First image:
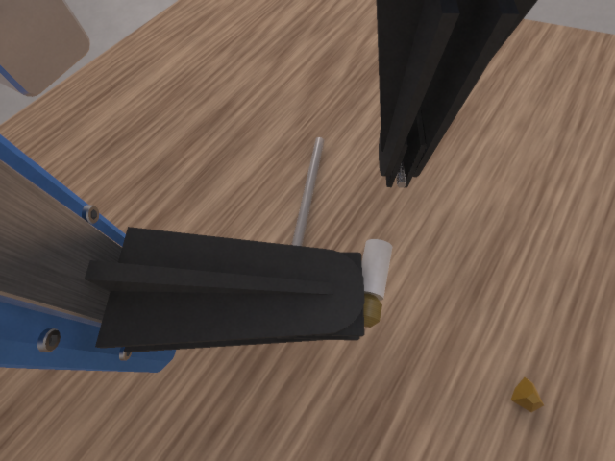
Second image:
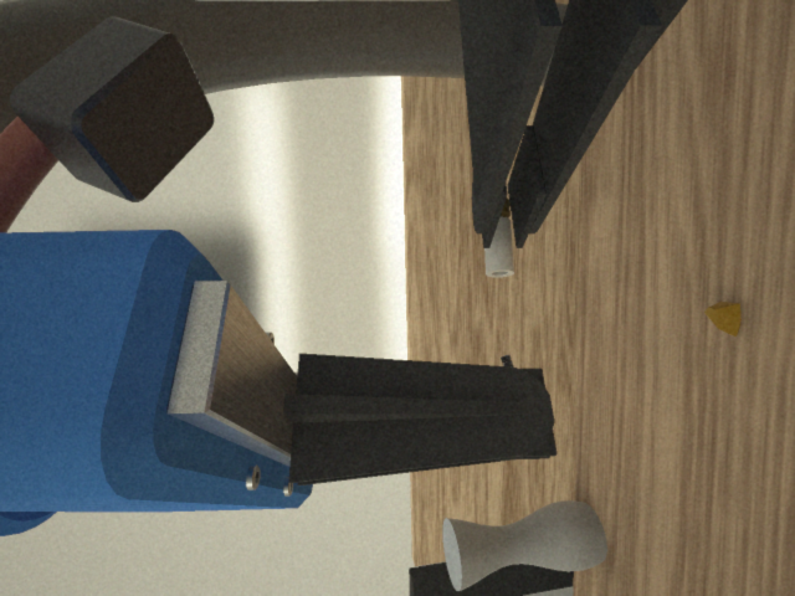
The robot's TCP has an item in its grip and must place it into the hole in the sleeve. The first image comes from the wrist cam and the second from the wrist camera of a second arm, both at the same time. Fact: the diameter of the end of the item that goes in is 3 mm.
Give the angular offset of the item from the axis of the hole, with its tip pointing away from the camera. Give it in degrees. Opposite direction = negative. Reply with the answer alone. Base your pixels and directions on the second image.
8

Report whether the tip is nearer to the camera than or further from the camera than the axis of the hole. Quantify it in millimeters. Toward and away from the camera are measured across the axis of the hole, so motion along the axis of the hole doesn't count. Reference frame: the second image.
3.8 mm further

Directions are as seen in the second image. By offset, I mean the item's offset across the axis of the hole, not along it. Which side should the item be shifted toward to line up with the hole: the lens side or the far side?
the lens side
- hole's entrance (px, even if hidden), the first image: (379, 244)
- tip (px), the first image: (401, 185)
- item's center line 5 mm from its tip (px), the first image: (400, 174)
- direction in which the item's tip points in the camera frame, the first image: [-0.07, 0.80, -0.60]
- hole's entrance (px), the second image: (500, 273)
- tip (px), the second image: (505, 356)
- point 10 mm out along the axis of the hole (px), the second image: (502, 308)
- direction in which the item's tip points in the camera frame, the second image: [-0.21, -0.89, 0.41]
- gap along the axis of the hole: 23.1 mm
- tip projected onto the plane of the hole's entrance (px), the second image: (500, 277)
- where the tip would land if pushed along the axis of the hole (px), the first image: (390, 249)

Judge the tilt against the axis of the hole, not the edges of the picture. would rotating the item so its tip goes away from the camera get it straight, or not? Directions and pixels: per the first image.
yes

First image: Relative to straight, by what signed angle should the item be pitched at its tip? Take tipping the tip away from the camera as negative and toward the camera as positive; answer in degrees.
-11°

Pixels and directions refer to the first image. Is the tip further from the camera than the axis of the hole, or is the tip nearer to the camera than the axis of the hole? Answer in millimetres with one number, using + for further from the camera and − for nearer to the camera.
1.4

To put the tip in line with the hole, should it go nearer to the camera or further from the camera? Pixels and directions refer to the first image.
nearer
